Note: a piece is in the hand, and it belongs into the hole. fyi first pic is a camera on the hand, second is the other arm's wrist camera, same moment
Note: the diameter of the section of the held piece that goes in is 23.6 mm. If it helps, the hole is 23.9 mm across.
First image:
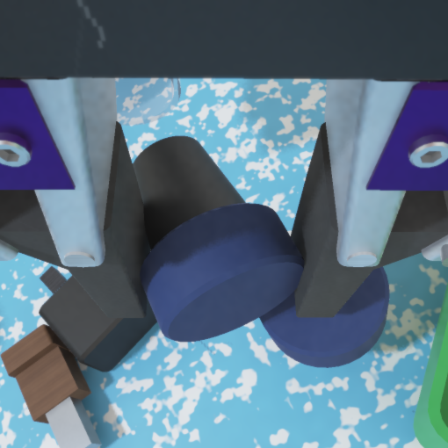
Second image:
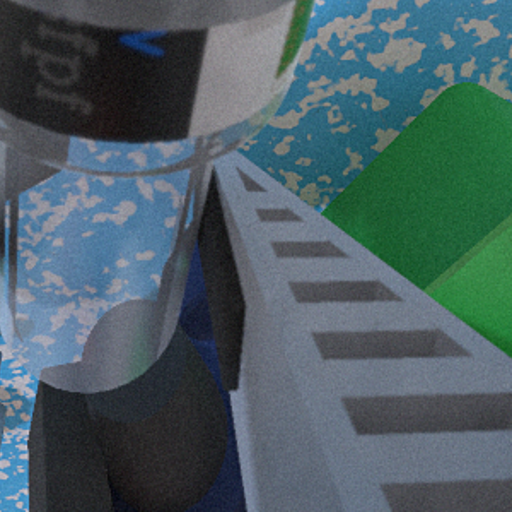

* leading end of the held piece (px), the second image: [133, 355]

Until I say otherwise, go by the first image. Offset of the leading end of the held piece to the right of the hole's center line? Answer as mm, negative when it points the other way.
8.9

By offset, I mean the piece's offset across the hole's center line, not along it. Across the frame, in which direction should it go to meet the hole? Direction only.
left
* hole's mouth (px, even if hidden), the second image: [89, 284]
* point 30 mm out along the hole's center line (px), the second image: [77, 392]
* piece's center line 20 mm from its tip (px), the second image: [158, 415]

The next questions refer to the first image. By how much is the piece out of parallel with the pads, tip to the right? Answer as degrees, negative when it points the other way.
-24
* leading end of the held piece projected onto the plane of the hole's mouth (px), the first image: [162, 88]
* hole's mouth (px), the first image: [126, 91]
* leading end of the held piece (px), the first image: [167, 164]
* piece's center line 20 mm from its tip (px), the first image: [200, 230]

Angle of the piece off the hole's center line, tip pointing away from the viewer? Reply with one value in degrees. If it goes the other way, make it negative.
7
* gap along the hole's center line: 22.4 mm
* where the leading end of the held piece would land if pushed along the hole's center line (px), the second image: [148, 273]
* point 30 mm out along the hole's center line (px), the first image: [130, 195]
